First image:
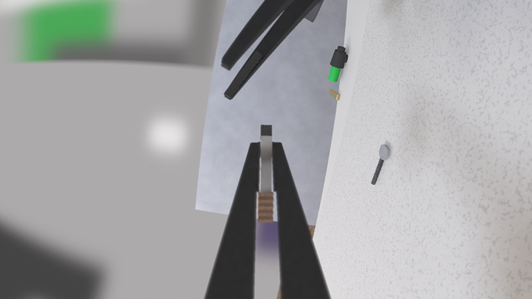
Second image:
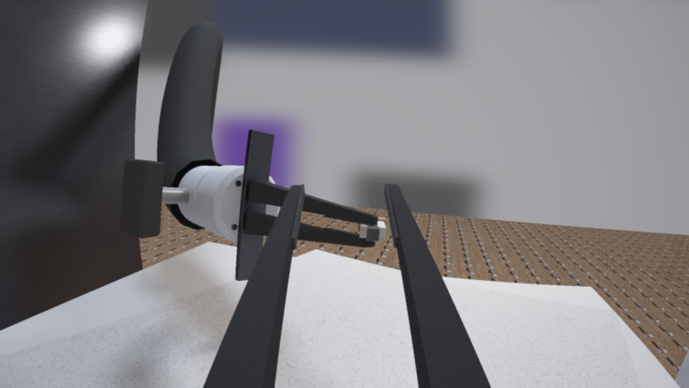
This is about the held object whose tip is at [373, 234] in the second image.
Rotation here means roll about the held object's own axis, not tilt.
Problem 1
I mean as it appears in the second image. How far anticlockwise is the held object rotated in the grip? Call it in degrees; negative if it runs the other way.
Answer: 3
